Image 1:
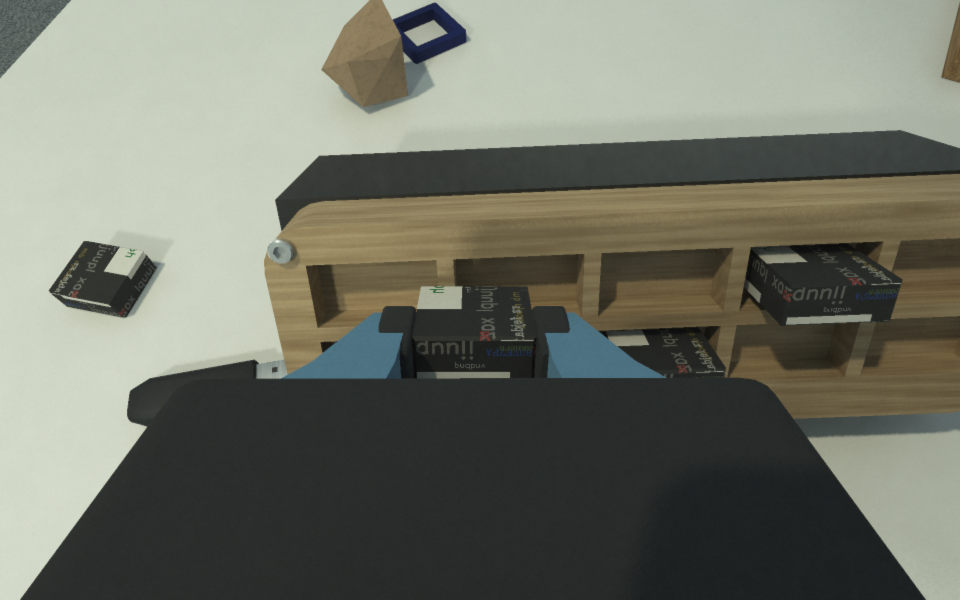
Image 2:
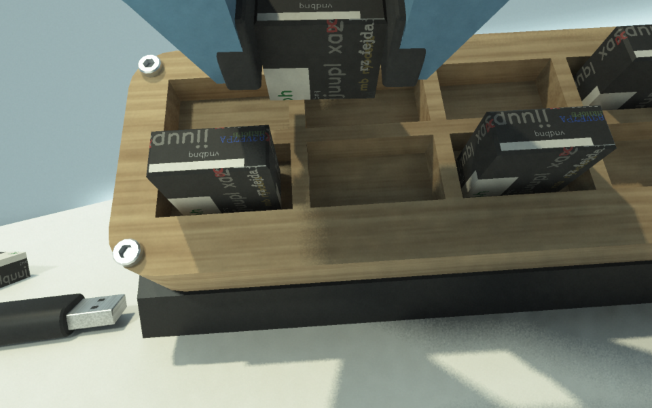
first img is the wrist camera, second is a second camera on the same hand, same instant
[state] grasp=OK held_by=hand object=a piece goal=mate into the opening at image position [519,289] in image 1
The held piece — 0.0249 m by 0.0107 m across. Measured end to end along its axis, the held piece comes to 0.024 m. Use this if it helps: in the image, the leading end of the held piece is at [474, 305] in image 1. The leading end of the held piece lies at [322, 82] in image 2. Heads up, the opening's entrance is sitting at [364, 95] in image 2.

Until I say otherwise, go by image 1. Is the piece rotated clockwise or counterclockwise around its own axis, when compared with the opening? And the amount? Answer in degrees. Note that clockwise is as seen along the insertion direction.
3 deg clockwise
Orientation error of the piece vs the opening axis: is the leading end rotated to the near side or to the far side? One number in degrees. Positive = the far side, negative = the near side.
0
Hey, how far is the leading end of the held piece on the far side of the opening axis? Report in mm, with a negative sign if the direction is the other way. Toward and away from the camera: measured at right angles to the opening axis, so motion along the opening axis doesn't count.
0.0
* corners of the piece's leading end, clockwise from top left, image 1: [424, 287], [524, 287], [522, 322], [425, 322]
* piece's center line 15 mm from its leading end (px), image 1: [474, 337]
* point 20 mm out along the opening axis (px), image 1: [525, 329]
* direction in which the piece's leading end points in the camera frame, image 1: [-0.01, -0.46, 0.89]
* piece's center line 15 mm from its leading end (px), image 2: [320, 36]
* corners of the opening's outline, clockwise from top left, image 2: [302, 72], [420, 65], [430, 120], [305, 128]
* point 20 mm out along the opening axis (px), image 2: [372, 38]
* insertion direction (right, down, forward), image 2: [0.00, 0.37, 0.93]
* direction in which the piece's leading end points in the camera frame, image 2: [0.01, 0.37, 0.93]
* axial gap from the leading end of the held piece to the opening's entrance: 6.8 mm
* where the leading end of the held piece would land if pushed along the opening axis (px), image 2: [322, 99]
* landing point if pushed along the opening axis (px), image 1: [474, 292]
